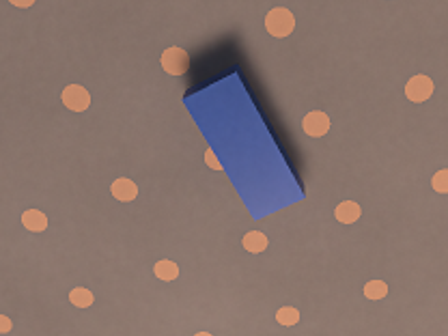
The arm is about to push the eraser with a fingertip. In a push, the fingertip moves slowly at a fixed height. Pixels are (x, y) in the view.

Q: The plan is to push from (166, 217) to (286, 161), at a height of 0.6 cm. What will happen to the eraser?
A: It slides, and turns counterclockwise by about 45° (seen from above).

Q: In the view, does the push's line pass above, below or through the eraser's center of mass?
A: Below it

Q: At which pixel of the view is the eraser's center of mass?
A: (246, 144)

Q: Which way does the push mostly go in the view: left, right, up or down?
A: right
